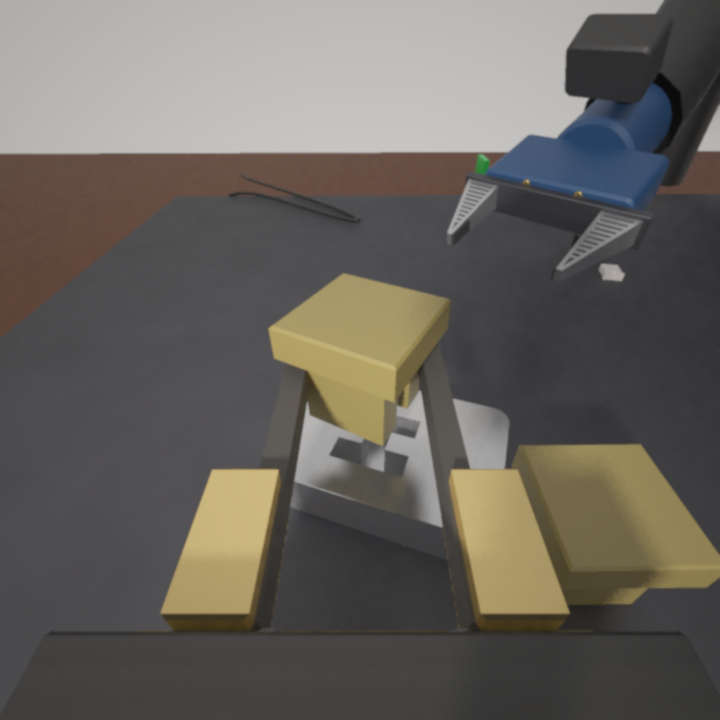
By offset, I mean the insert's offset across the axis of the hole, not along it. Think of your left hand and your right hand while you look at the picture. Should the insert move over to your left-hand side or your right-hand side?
It should move over to the right-hand side.

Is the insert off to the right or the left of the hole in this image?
The left

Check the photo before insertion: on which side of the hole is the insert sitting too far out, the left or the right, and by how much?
The left, 5.4 mm

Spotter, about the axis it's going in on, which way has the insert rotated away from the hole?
Clockwise

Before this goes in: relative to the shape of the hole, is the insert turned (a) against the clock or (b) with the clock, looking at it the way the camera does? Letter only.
b

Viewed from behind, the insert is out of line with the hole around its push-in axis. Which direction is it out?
Clockwise

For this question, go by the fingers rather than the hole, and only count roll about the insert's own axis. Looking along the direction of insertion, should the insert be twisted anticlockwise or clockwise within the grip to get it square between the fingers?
anticlockwise

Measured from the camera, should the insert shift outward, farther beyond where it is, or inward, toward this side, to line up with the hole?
Outward
